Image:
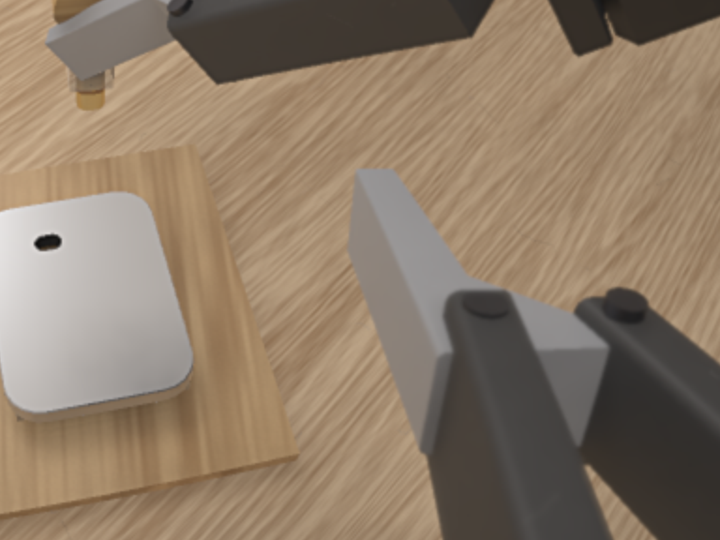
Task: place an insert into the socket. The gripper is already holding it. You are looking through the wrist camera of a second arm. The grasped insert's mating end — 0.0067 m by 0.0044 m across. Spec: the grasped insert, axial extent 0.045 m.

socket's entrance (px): (48, 242)
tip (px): (90, 103)
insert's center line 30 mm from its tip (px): (89, 13)
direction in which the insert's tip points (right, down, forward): [-0.04, 0.53, 0.85]
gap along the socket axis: 53 mm
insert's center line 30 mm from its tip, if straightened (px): (86, 5)
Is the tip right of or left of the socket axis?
right
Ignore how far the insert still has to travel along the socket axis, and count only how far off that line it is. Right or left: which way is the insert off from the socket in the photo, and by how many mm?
Right, 13 mm
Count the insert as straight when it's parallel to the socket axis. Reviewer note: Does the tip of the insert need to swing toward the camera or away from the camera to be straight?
The tip needs to swing 5° toward the camera.
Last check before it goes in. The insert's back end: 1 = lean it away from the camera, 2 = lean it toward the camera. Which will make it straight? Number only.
1
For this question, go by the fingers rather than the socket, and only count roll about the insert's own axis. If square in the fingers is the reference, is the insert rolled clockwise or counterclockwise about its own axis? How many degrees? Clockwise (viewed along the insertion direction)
counterclockwise, 16 degrees
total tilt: 5 degrees
